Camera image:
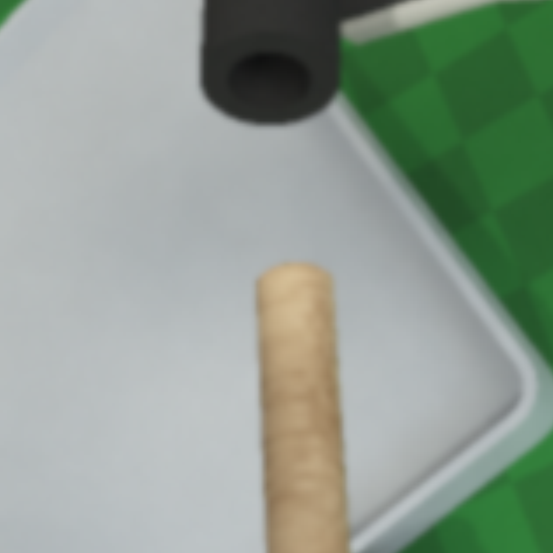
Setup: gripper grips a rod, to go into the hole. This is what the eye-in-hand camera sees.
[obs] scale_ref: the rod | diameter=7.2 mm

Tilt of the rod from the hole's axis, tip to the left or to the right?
Left
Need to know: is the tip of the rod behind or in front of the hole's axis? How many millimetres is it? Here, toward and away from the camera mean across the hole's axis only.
2.9 mm behind
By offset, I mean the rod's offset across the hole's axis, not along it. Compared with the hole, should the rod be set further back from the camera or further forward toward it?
Further forward
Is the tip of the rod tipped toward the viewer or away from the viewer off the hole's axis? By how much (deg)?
4° toward
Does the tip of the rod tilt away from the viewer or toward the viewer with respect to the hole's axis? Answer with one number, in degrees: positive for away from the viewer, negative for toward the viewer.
-4
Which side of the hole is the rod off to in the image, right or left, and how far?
Right, 2.6 mm
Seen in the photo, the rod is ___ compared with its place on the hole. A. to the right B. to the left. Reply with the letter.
A
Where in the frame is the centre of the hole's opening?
(269, 81)
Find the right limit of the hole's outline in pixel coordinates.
(312, 81)
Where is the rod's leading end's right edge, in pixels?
(327, 276)
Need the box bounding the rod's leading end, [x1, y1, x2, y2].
[261, 262, 327, 293]
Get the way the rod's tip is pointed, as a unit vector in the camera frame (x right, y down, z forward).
[-0.03, -0.92, 0.38]
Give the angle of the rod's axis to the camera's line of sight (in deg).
62
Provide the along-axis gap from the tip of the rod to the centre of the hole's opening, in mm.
20.7
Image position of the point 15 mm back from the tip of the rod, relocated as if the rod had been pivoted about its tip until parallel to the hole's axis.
(292, 424)
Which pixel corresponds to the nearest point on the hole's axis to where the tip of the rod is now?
(266, 260)
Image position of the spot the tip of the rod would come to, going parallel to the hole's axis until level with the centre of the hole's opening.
(295, 100)
